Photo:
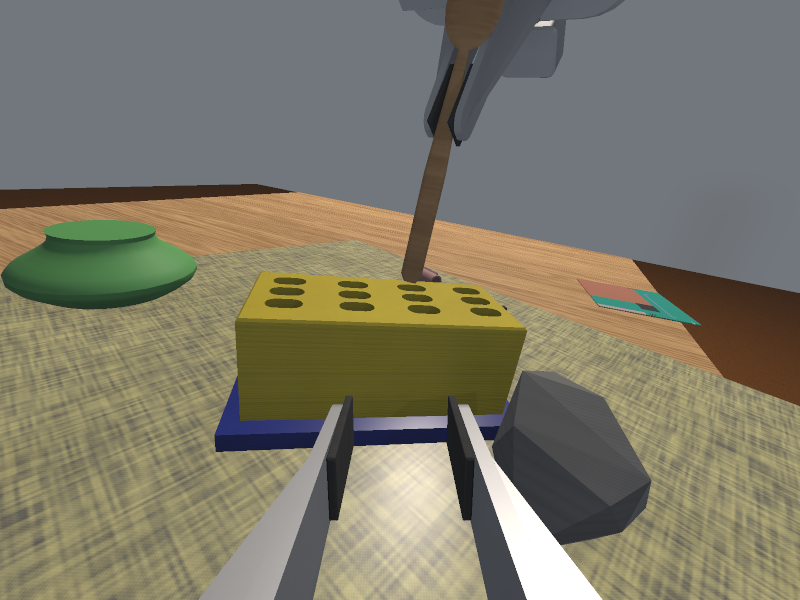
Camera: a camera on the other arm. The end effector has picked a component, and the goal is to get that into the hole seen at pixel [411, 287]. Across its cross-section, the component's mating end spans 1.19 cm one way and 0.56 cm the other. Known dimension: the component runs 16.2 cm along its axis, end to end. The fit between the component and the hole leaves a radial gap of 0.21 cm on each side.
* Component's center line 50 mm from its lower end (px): (430, 192)
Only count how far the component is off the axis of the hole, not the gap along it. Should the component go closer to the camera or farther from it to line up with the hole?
Closer
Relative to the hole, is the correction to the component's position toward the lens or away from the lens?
Toward the lens
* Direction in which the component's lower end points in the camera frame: [-0.22, 0.95, 0.20]
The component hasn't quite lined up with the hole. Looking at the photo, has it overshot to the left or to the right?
It has overshot to the left.
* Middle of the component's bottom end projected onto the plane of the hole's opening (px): (409, 282)
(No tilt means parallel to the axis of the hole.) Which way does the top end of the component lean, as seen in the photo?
Right
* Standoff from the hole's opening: 0.6 mm
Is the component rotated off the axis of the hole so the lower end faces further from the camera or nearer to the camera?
Nearer
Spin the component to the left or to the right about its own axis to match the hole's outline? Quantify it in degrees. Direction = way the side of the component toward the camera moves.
Right, 26°
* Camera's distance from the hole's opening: 19.7 cm
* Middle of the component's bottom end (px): (409, 281)
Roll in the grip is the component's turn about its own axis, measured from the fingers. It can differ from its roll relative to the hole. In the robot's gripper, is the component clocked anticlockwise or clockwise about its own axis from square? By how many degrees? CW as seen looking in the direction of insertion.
Anticlockwise, 15°
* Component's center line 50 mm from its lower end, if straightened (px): (422, 190)
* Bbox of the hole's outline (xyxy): [397, 284, 425, 291]
